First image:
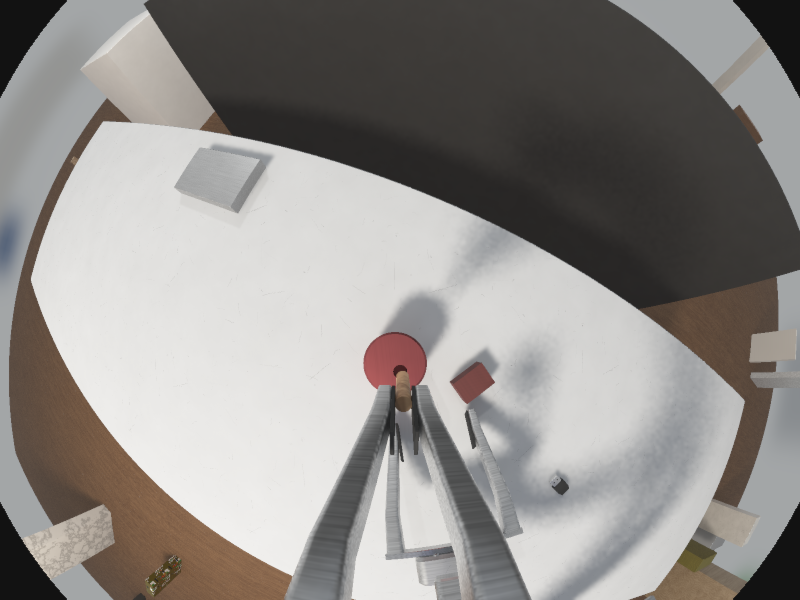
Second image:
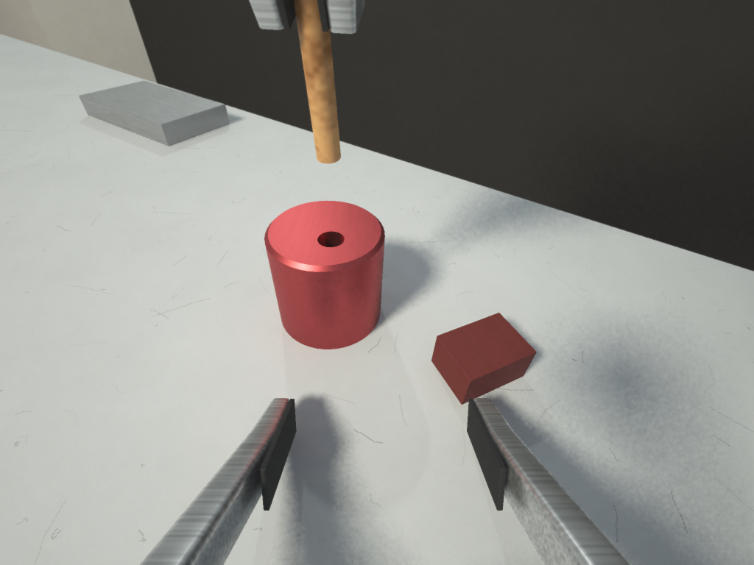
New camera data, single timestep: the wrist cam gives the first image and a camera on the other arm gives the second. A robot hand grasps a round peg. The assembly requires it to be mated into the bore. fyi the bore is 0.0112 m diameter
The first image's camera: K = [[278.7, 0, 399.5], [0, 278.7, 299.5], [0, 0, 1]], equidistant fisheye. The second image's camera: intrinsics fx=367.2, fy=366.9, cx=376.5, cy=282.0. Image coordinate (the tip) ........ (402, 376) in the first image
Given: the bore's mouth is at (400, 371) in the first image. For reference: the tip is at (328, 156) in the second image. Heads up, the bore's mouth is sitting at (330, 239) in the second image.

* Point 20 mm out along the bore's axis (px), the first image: (400, 374)
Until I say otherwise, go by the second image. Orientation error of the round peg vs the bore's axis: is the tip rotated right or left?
Right
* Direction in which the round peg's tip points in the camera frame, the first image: [0.00, 0.01, 1.00]
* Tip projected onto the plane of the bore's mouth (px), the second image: (333, 239)
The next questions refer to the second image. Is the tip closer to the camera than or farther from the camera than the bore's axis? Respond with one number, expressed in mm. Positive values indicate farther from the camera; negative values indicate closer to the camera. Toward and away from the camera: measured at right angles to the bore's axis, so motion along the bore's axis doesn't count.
0
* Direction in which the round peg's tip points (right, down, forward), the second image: [0.00, 0.63, 0.78]
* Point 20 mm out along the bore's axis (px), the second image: (328, 196)
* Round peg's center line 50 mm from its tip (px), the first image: (403, 402)
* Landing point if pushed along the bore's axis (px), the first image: (401, 371)
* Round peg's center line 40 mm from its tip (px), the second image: (312, 21)
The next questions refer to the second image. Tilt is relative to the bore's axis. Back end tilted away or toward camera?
toward
